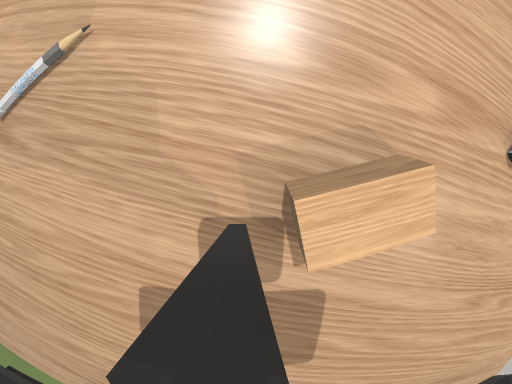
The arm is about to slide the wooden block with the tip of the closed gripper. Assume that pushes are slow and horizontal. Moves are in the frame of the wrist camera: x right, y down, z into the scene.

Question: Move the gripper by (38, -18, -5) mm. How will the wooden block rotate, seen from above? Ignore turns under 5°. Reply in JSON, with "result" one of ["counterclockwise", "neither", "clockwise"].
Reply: {"result": "clockwise"}

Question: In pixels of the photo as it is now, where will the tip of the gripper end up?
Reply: (314, 201)

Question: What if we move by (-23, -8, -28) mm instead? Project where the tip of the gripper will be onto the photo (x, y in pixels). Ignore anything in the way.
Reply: (179, 225)

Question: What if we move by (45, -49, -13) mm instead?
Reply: (331, 136)
